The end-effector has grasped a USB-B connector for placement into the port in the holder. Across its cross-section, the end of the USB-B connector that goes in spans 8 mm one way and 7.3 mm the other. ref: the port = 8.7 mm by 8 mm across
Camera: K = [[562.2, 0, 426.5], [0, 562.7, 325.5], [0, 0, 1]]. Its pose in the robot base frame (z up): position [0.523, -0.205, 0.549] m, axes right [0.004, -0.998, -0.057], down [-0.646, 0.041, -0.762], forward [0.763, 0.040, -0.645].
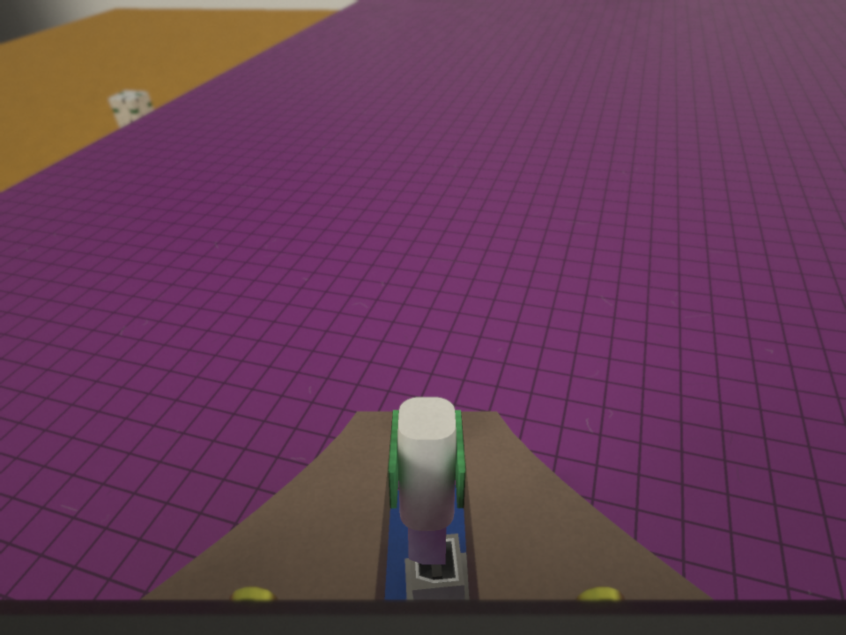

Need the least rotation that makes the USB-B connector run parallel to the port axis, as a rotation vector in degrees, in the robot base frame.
[-3, -10, 0]
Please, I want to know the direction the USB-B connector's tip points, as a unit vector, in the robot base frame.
[-0.17, 0.06, -0.98]
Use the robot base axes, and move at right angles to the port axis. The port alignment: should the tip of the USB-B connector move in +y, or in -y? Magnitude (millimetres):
-y, 1 mm
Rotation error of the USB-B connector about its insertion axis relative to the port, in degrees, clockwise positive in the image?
+4
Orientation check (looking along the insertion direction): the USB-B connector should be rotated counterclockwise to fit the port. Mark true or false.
True
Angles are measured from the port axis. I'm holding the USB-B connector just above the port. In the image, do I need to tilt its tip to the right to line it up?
Yes
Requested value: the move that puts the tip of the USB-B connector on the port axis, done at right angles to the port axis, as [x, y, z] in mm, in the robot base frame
[4.0, -1.2, 0.0]
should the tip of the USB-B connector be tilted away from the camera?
yes
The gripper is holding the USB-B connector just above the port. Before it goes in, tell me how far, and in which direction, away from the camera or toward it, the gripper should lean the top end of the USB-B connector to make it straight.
9 degrees, toward the camera
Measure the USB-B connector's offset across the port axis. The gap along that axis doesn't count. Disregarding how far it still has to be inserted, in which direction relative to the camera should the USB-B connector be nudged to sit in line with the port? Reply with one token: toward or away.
away
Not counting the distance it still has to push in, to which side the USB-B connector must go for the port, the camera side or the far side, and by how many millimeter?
To the far side, 4 mm.
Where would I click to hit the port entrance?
[435, 560]
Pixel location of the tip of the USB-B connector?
[426, 548]
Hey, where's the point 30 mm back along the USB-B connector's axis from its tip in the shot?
[426, 436]
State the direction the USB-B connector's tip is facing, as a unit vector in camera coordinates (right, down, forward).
[0.00, 0.86, 0.51]
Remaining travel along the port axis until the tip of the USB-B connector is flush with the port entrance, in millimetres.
13 mm
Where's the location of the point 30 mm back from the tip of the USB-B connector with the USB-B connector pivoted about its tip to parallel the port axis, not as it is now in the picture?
[416, 458]
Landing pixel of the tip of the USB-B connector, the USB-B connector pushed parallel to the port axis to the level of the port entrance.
[430, 578]
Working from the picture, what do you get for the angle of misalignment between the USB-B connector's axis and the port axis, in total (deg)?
10°
